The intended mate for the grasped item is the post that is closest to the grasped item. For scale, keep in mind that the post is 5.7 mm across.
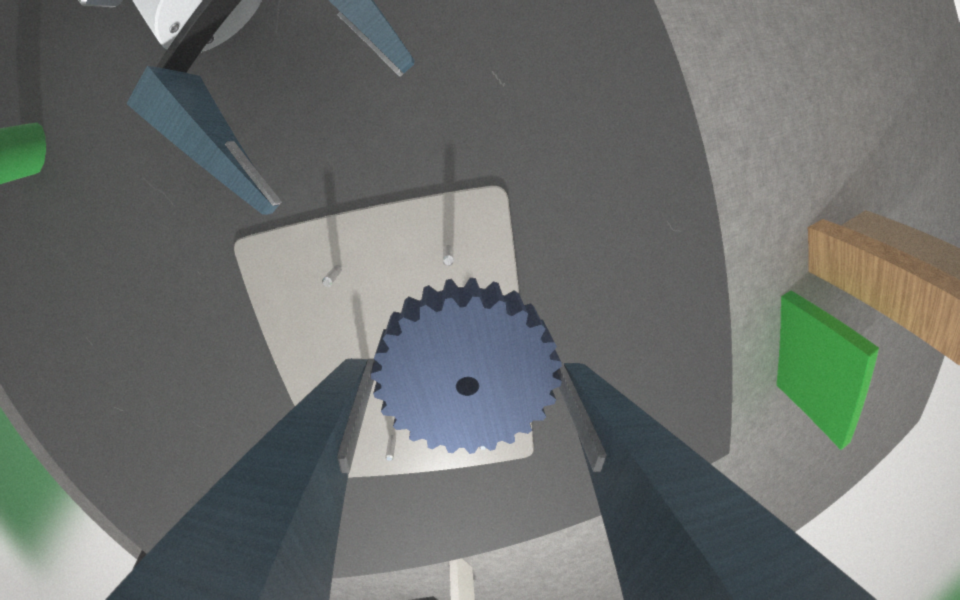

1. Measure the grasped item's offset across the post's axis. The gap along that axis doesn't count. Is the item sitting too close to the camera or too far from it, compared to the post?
Too far

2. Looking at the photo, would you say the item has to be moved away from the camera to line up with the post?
No

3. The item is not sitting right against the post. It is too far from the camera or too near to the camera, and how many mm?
Too far from the camera, by 0.8 mm.

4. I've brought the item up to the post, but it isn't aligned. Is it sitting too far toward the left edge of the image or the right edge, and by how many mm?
The right edge, 5.3 mm

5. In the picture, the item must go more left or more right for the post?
More left
